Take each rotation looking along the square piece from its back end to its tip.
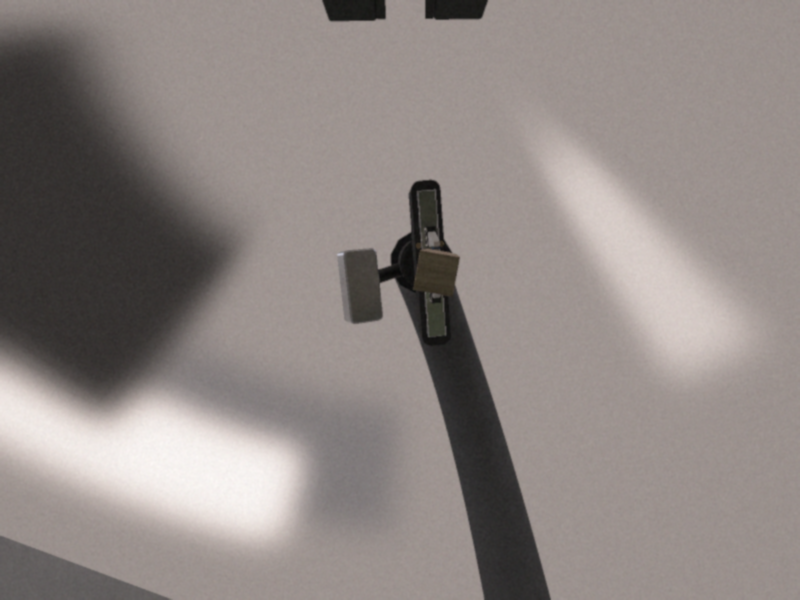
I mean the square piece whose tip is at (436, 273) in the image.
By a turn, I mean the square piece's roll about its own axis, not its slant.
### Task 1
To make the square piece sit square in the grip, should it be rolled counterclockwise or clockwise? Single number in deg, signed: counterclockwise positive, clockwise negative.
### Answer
-14
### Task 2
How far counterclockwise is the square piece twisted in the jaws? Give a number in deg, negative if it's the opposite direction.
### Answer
14
